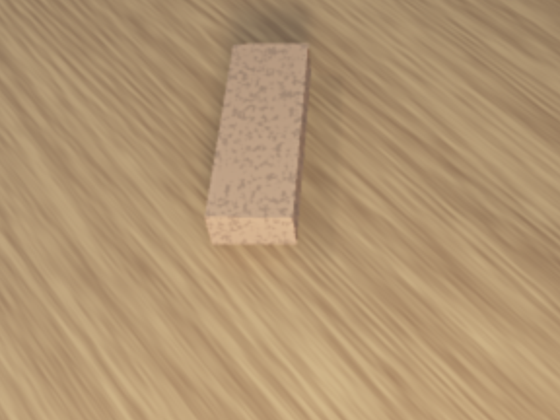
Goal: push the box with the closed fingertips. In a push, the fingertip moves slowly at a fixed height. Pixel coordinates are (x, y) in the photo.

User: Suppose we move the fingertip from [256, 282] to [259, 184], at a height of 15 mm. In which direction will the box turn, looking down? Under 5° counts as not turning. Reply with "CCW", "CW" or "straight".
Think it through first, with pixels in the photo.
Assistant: In the photo, it goes mostly up.
The center of mass is at [262, 137].
The push's line passes through the center of mass.
Pushing up, through the center of mass, slides it with almost no turn.
Answer: straight
